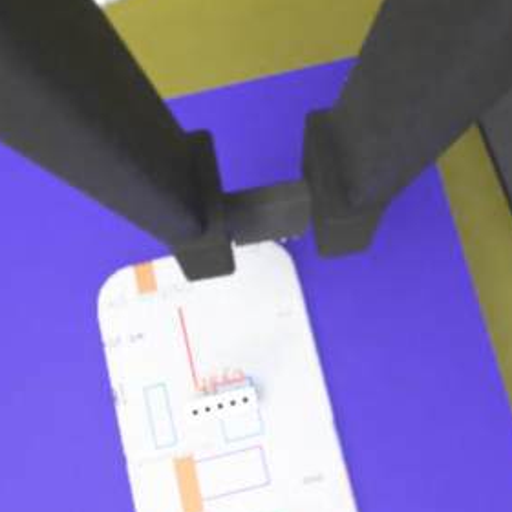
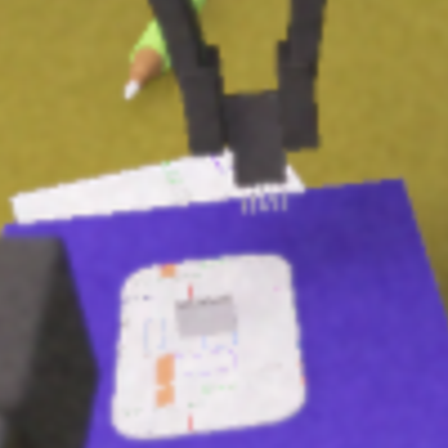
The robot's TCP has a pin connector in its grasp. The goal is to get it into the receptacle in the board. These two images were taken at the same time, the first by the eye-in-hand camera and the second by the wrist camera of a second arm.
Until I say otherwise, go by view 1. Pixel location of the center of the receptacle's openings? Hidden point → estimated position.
(220, 406)

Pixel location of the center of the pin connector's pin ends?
(269, 241)

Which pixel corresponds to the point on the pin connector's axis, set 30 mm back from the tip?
(268, 199)

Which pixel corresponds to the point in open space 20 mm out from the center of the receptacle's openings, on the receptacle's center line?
(211, 403)

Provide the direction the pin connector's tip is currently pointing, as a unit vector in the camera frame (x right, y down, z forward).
[0.00, 0.23, 0.97]

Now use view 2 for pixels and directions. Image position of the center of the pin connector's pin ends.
(264, 210)

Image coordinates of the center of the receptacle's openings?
(203, 301)

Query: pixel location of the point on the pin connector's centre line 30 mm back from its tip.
(251, 103)

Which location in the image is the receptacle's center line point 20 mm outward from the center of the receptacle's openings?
(191, 230)

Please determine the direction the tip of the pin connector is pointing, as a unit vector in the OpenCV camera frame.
[0.05, 0.84, 0.54]

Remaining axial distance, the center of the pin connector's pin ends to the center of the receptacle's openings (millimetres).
7 mm

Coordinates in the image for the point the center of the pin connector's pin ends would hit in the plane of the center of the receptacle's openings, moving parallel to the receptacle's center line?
(267, 234)

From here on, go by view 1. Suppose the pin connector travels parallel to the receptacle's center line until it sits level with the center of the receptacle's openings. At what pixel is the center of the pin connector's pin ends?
(270, 249)

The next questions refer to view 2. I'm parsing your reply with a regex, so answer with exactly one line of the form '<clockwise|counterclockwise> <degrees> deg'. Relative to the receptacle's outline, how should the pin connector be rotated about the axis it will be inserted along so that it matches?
counterclockwise 3 deg

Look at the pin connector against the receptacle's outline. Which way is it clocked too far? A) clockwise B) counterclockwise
A

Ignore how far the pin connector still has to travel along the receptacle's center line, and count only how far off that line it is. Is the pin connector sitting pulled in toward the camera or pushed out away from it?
Pushed out away from the camera, 28 mm.

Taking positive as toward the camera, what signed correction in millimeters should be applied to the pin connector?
+28 mm
